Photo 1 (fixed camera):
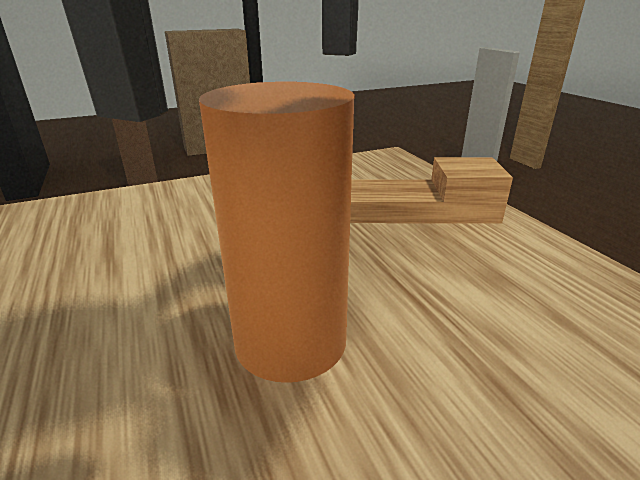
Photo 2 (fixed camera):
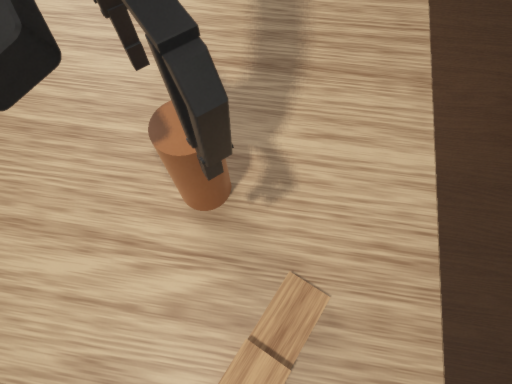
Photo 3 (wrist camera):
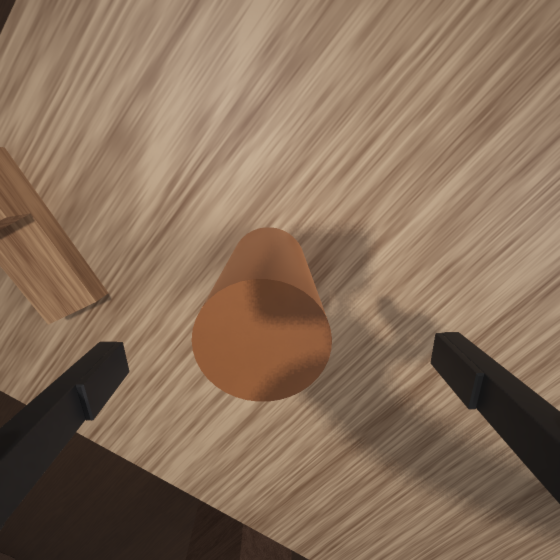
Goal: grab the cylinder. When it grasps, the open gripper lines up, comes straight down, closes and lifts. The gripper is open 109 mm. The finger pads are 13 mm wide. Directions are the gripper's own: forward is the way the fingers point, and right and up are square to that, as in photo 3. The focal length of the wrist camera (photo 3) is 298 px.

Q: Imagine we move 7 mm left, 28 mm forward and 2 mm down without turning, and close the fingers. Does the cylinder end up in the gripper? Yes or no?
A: Yes
